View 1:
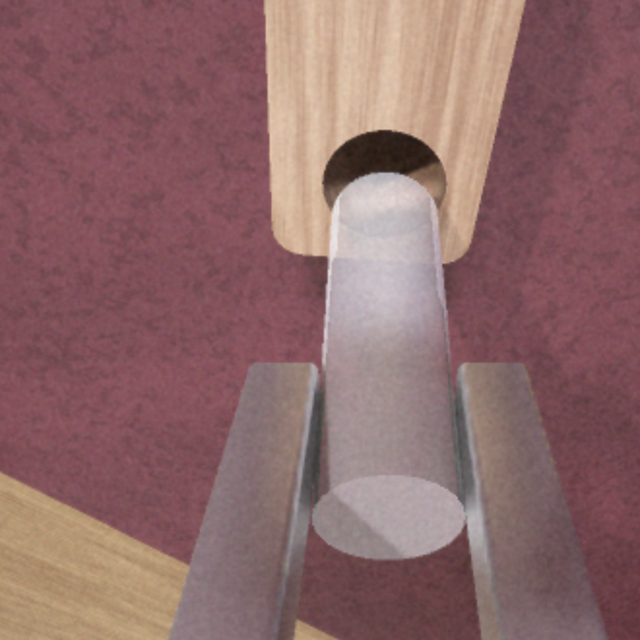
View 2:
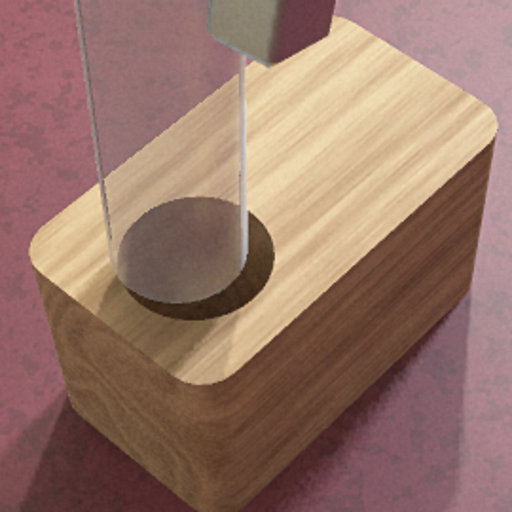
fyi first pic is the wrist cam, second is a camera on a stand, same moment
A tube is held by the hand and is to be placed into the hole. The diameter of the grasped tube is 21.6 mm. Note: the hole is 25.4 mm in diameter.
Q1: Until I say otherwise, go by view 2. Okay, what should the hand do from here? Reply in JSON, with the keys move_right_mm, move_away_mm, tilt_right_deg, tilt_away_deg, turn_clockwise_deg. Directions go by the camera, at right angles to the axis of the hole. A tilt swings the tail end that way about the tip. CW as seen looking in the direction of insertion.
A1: {"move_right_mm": 2.7, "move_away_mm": 2.8, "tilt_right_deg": -2, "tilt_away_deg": -2, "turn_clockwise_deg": 0}
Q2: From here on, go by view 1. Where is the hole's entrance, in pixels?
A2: (384, 187)
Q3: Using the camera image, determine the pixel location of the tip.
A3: (384, 217)
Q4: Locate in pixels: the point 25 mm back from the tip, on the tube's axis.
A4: (385, 296)
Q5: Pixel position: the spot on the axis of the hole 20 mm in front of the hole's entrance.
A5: (384, 250)
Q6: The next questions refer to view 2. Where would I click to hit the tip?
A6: (178, 253)
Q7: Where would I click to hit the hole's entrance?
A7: (196, 256)
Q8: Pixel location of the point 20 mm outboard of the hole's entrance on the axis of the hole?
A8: (186, 171)
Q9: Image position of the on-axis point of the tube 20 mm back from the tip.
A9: (171, 161)
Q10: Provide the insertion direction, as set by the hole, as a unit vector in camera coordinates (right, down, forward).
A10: [0.00, 0.51, 0.86]
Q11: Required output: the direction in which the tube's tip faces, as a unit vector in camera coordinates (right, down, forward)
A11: [-0.03, 0.54, 0.84]
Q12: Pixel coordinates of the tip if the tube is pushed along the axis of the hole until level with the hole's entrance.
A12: (181, 272)
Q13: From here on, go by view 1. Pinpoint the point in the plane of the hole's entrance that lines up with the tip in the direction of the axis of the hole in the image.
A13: (384, 203)
